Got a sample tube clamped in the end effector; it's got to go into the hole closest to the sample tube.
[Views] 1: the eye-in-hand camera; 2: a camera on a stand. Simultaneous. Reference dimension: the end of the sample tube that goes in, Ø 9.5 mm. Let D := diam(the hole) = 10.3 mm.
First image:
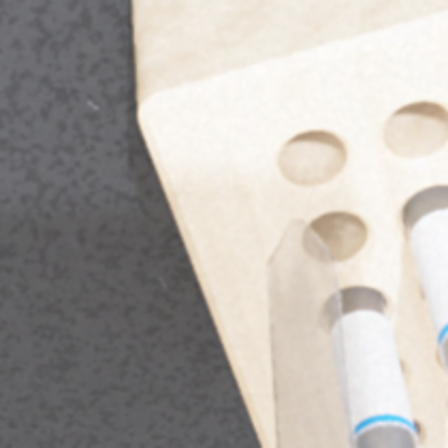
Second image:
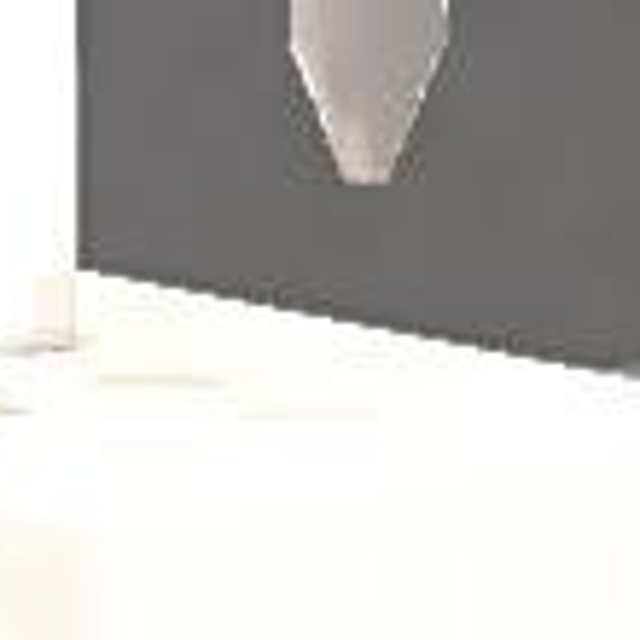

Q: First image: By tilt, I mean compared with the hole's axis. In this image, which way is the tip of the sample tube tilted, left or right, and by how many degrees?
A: Right, 4 degrees
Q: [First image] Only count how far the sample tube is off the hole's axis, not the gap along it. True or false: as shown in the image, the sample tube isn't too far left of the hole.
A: False
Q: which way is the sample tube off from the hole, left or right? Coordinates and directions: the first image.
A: left
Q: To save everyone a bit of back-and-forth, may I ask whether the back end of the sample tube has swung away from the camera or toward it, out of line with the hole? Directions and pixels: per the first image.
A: Away
